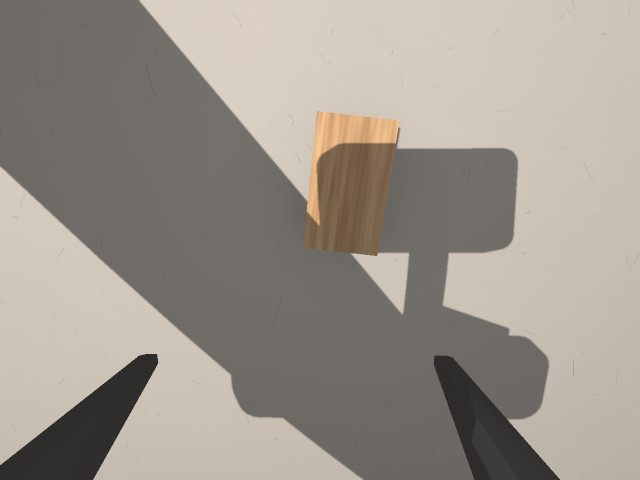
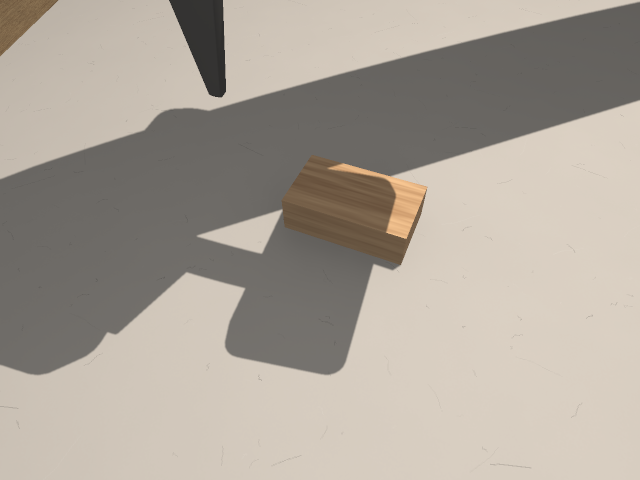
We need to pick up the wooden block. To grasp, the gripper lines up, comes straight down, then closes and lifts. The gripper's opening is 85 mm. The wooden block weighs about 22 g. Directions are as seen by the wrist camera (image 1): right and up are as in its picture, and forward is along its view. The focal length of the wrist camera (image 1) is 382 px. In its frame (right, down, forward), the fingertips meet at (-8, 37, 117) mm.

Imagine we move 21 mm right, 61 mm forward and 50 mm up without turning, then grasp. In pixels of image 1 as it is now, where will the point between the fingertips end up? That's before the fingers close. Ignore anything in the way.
(348, 211)

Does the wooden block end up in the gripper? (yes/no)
yes
